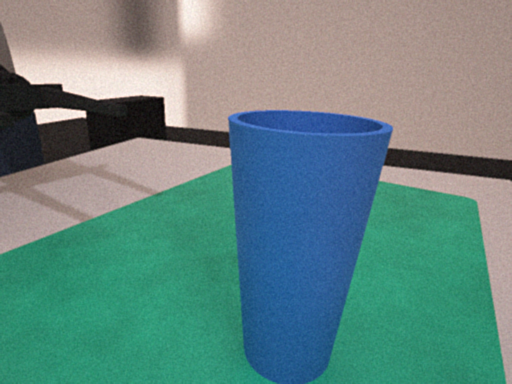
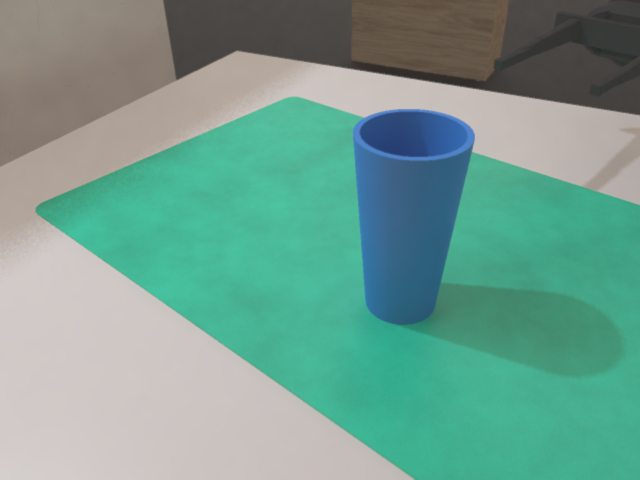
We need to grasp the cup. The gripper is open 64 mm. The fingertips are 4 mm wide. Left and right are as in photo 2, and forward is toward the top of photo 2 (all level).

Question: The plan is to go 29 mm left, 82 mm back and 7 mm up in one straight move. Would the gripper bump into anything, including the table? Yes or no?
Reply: No
